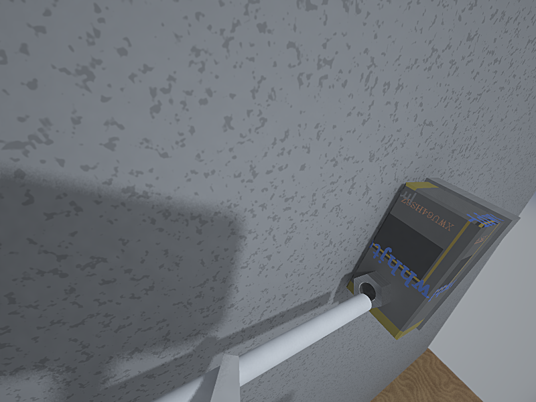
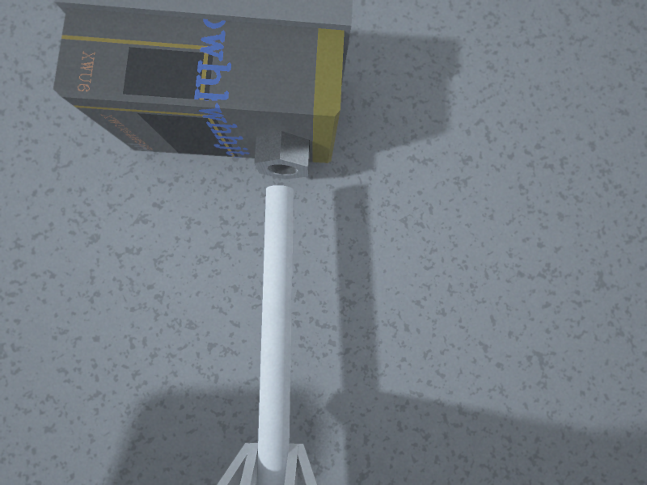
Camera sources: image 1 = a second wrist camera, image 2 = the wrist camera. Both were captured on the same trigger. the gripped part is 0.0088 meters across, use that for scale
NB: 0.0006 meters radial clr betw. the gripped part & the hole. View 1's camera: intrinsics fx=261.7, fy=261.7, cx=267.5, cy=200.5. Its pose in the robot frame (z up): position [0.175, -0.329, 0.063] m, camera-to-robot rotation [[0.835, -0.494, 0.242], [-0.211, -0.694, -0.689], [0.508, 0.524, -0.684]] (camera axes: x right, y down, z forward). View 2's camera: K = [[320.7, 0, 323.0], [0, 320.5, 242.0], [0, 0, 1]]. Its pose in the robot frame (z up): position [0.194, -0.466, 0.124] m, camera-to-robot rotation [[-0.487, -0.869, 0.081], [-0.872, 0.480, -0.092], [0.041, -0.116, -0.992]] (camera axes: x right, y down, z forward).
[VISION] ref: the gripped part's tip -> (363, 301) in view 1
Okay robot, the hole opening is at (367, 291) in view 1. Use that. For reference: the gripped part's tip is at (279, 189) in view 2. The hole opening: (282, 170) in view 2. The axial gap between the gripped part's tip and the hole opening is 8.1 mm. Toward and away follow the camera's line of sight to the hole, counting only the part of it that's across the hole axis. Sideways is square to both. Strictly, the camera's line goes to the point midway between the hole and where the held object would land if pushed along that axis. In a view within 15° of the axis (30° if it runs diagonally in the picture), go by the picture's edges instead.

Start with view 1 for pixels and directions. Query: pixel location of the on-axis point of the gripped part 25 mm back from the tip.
(332, 319)

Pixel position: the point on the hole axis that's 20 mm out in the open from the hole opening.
(343, 301)

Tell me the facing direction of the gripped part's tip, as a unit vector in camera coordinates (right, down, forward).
[0.81, -0.11, 0.58]

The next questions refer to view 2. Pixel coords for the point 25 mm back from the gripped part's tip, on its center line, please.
(278, 267)

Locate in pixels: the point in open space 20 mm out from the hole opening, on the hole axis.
(278, 228)

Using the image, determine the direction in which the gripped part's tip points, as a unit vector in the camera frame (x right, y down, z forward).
[0.00, -0.99, 0.15]

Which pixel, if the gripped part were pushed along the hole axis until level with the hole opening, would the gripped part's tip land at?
(281, 165)

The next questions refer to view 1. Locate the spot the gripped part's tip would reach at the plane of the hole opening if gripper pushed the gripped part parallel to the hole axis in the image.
(373, 297)

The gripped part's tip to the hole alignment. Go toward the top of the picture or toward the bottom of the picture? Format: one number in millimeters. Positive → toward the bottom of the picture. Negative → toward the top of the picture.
-4.0

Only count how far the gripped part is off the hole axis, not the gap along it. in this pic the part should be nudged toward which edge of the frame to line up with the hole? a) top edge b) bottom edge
a

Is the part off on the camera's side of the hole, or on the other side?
the camera's side

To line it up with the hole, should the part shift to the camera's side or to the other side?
the other side

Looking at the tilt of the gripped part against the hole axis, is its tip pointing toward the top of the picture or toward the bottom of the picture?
Up

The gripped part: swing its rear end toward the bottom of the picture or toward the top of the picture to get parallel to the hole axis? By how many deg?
Up, 3°

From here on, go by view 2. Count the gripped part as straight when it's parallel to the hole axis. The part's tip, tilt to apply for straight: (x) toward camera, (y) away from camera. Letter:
x

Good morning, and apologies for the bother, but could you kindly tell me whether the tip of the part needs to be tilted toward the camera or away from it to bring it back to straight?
Toward
